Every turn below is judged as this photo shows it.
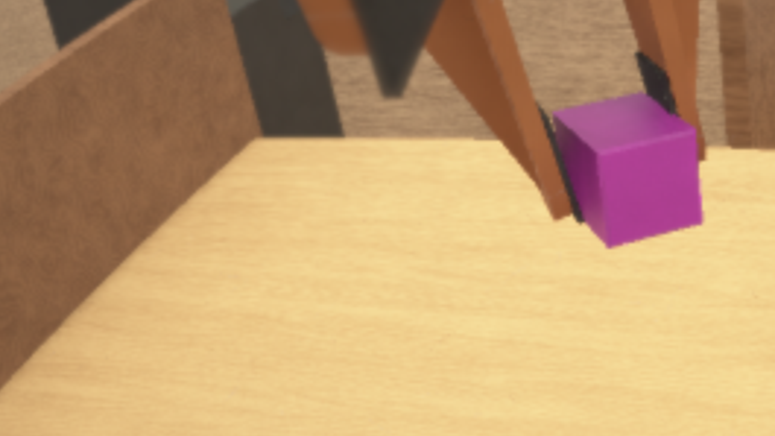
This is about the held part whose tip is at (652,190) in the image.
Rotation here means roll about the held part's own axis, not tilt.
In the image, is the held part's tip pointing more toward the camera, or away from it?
Toward

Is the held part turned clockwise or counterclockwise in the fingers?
Clockwise
